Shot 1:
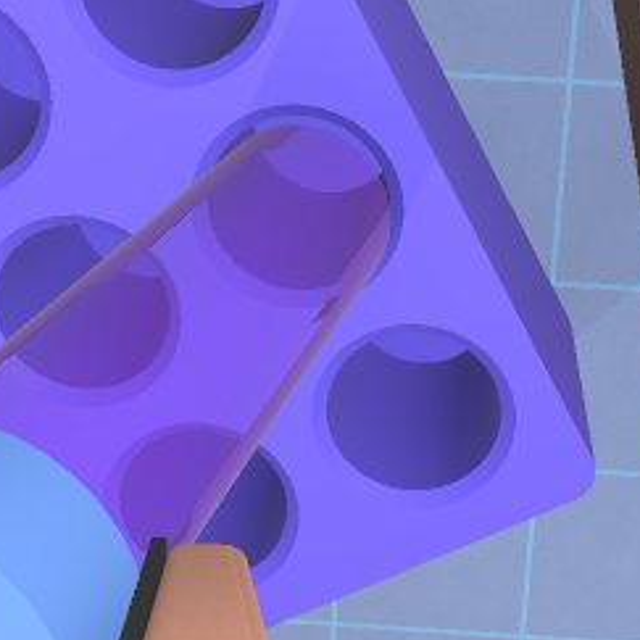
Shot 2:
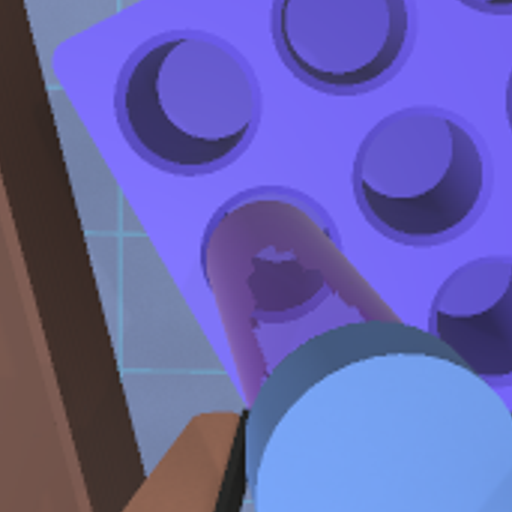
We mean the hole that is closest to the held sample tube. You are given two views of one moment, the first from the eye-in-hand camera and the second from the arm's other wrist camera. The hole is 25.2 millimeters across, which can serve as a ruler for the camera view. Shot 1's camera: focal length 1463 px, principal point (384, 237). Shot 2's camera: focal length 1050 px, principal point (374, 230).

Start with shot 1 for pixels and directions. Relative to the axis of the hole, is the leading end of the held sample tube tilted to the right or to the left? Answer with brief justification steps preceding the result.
Leading end at (302, 212)
50 mm back along its center line: (173, 357)
If it were straight, that would be at (250, 364)
The difference has a component of 75.2 px to the left
At about 9.78 px/mm, that's 75.2 / 9.78 = 7.7 mm
Its tail end leans asin(7.7 / 50) = 9° that way, so its leading end points to the right
Answer: right

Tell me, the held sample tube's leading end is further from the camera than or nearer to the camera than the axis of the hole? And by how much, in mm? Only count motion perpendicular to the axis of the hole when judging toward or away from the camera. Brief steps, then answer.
Shot 1: leading end at (302, 212), hole at (296, 208)
Shot 2: leading end at (266, 258), hole at (271, 255)
Let g be the gap along the axis, d the offset away from shot 1's camera, and s the offset to the right in shot 1
s ≈ 0.9 mm
In shot 1 it looks 0.1 mm out along the axis: 0.33 g + 0.94 d - 0.01 s = 0.1
In shot 2 it looks 0.8 mm out along the axis: 0.23 g - 0.96 d - 0.18 s = 0.8
Solving: g = 1.9 mm, d = -0.5 mm
Answer: 0.5 mm nearer
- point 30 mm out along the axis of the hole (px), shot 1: (268, 288)
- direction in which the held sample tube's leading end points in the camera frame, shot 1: [0.22, -0.32, 0.92]
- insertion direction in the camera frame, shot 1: [0.05, -0.33, 0.94]
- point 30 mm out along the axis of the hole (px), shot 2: (266, 293)
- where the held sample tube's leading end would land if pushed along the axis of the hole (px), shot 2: (266, 256)
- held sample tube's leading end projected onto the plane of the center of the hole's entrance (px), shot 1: (304, 207)

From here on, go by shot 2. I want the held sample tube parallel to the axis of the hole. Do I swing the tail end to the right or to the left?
left

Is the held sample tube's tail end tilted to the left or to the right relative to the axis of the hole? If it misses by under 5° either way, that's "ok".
right

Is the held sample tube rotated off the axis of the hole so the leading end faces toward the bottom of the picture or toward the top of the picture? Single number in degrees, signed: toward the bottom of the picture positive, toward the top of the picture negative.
0
